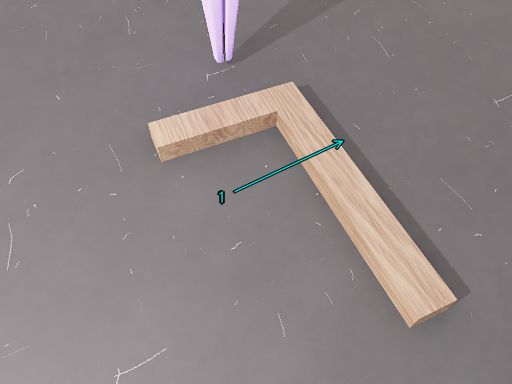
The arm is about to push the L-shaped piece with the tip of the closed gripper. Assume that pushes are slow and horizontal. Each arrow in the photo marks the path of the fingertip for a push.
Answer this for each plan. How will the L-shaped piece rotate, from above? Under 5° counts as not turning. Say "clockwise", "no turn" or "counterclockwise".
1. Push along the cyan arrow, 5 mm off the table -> no turn
